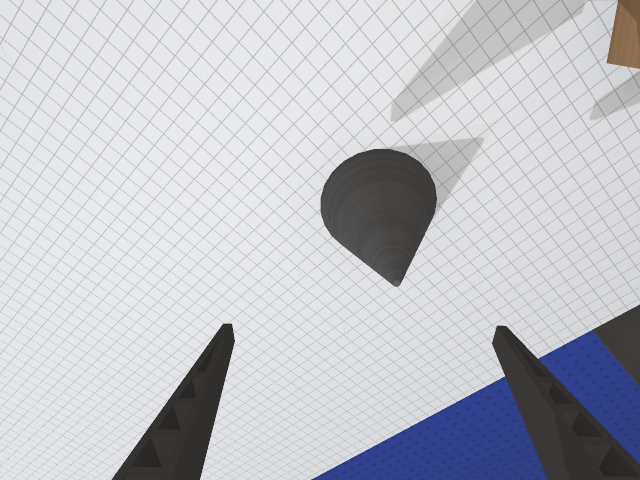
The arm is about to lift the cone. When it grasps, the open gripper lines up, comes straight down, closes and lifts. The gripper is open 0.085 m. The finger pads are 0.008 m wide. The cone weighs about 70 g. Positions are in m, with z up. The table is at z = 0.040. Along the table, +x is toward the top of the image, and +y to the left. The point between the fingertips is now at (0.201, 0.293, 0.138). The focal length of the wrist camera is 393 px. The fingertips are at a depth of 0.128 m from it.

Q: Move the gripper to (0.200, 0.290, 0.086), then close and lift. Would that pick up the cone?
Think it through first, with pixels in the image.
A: Open fingertips: (266, 252) and (457, 253)
Their height above the table: 0.046 m
Way in: clear.
The fingers overlap it by 0.026 m from their tips.
Width at the pads: 0.023 m
Once gripped, the pads press on it about 25° from head-on.
Weight: about 70 g
Center of mass: (381, 221), 0.002 m horizontally from the middle of where it's gripped
The pads can hold that.
Answer: Yes

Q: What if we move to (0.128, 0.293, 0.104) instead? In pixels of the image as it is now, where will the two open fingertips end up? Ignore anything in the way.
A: (264, 394) and (436, 397)

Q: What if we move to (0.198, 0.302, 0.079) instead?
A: (243, 247) and (427, 247)

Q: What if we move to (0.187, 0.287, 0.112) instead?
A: (266, 313) and (479, 314)

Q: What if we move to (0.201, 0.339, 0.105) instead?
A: (138, 272) and (347, 273)

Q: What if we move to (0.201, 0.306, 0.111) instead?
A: (215, 282) and (433, 283)

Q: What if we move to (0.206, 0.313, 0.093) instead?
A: (209, 248) and (410, 249)
